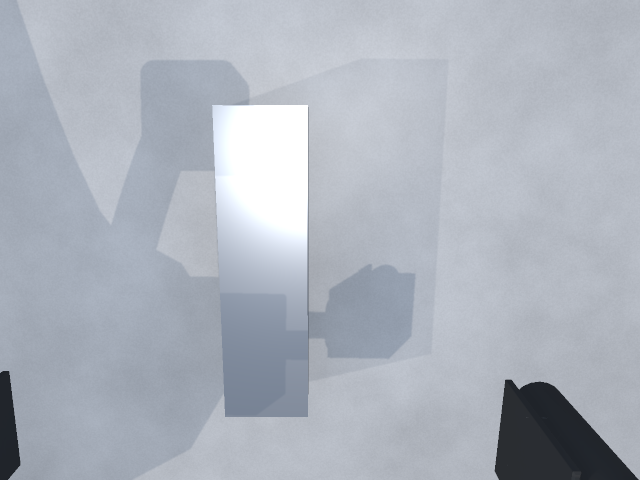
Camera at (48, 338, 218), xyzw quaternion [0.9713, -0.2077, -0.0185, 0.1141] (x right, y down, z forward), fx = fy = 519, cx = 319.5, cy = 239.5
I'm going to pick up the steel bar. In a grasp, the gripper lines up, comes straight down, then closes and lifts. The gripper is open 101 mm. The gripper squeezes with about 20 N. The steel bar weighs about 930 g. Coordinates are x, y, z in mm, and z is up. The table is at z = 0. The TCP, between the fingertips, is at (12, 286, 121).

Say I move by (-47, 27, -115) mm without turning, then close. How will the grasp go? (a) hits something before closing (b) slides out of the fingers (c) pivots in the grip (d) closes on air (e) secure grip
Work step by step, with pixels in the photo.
Open fingertips: (37, 252) and (278, 257)
Their height above the table: 7 mm
Way in: a finger hits the steel bar at (304, 259).
Answer: a
